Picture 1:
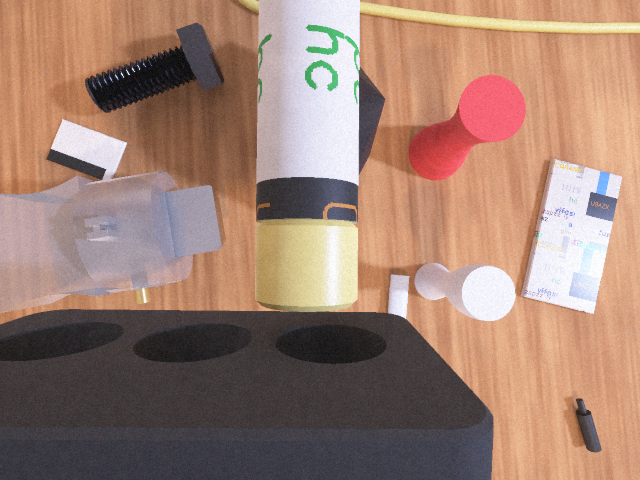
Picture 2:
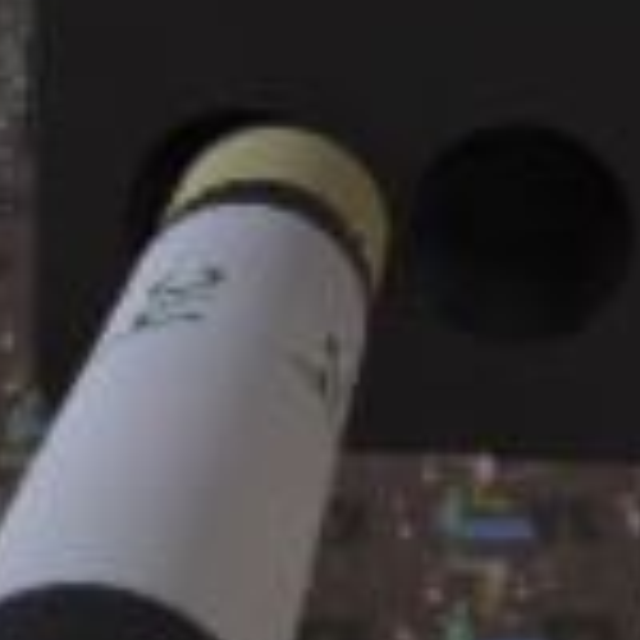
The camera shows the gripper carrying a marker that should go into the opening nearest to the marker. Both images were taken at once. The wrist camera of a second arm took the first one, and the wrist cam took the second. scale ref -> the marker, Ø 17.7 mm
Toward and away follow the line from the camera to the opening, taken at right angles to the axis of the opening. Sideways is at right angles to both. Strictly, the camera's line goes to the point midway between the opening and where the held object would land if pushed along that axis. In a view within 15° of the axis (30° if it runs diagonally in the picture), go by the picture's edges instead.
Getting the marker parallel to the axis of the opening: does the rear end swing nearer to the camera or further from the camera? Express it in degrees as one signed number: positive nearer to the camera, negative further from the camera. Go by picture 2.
4
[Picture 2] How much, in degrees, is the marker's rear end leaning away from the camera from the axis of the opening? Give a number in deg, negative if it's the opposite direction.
4
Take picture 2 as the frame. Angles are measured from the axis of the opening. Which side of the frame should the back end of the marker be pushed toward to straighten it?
Left
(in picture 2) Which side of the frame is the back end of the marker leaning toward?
Right
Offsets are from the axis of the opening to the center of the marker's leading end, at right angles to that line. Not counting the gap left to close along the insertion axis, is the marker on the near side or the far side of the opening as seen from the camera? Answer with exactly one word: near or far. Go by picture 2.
near
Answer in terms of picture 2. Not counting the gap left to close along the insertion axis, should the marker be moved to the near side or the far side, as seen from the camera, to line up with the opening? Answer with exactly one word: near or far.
far
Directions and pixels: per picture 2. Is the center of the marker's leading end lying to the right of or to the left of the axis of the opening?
right
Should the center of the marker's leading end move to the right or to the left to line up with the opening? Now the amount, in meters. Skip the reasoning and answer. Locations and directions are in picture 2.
0.0031 m left
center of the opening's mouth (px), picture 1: [330, 340]
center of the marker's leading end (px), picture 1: [306, 303]
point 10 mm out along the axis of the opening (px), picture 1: [331, 286]
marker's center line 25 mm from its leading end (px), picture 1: [307, 160]
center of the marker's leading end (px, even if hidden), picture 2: [281, 225]
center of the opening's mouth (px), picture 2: [241, 222]
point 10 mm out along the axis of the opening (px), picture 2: [224, 253]
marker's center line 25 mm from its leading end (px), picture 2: [239, 339]
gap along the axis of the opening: 0.0073 m
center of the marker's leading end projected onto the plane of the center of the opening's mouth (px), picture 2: [292, 204]
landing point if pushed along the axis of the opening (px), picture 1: [305, 344]
